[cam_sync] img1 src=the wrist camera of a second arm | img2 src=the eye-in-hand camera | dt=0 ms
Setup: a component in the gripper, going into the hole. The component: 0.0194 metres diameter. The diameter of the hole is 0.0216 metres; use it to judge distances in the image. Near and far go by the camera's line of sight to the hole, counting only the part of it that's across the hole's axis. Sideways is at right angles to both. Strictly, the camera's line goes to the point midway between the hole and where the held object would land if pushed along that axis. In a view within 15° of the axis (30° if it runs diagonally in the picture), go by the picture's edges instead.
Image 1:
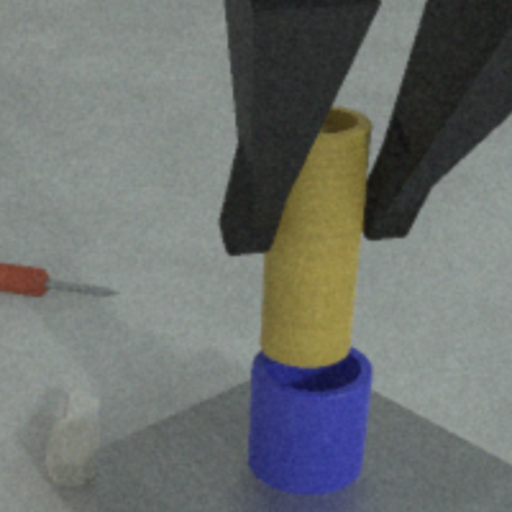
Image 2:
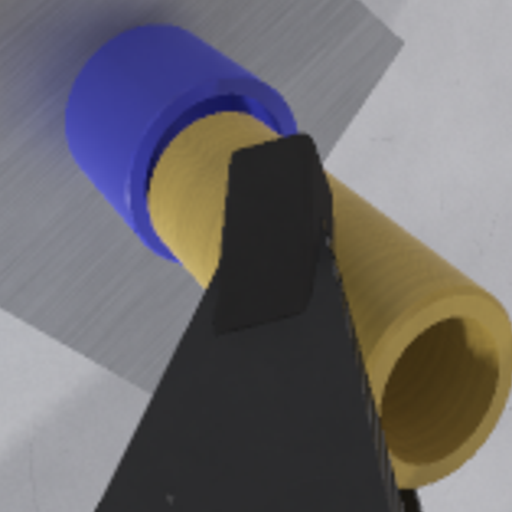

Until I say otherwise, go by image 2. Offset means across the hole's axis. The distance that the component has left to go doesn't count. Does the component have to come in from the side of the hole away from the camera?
No
